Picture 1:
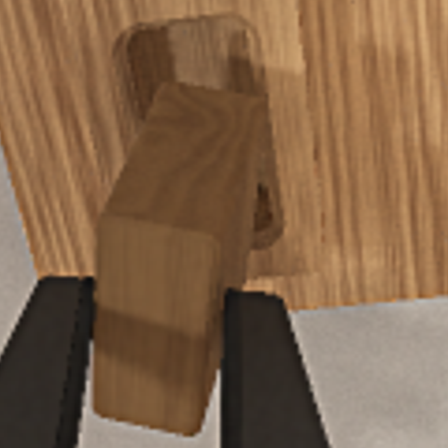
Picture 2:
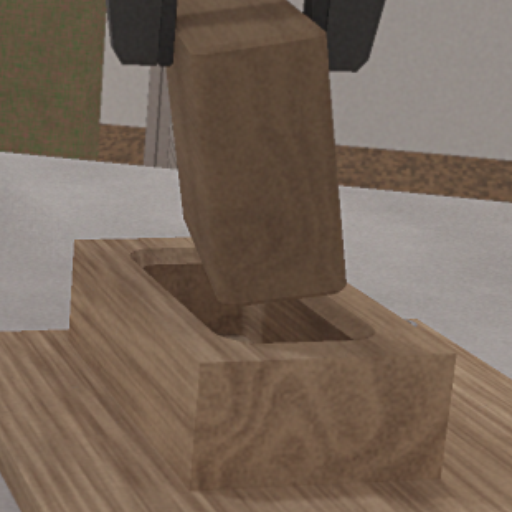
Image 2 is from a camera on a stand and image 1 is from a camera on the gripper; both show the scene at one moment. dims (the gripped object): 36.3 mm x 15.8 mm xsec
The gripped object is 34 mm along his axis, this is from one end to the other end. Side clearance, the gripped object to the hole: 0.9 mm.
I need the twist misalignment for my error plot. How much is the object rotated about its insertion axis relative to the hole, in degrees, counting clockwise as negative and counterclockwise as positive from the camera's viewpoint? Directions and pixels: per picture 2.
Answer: -13°

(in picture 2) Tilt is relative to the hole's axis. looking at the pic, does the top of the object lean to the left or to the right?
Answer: left

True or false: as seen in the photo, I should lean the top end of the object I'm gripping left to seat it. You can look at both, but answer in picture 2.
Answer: False

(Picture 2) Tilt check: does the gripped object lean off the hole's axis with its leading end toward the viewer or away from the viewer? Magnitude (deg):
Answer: Away, 6°

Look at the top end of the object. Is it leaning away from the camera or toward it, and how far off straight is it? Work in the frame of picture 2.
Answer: Toward the camera, 6 degrees

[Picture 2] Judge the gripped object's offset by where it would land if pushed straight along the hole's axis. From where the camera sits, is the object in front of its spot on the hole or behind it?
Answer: in front

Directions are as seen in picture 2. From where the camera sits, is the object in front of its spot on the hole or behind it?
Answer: in front

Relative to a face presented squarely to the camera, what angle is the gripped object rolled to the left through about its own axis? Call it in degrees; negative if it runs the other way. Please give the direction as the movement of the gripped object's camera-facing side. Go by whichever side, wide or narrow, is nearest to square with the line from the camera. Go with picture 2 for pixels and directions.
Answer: -8
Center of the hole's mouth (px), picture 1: x=202, y=143
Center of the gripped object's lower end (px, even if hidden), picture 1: x=205, y=188
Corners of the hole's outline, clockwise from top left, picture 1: x=122, y=37, x=244, y=22, x=274, y=238, x=164, y=249
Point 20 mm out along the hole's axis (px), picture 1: x=198, y=218
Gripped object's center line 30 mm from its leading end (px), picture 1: x=156, y=318
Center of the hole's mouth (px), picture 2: x=242, y=289
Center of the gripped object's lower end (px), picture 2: x=258, y=253
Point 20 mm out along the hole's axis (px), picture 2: x=255, y=150
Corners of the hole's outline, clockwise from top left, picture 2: x=137, y=252, x=248, y=249, x=367, y=334, x=235, y=338
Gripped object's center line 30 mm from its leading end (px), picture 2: x=236, y=38
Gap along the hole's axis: 7 mm
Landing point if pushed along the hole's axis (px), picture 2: x=254, y=298
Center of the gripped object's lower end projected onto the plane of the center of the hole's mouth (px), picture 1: x=206, y=164
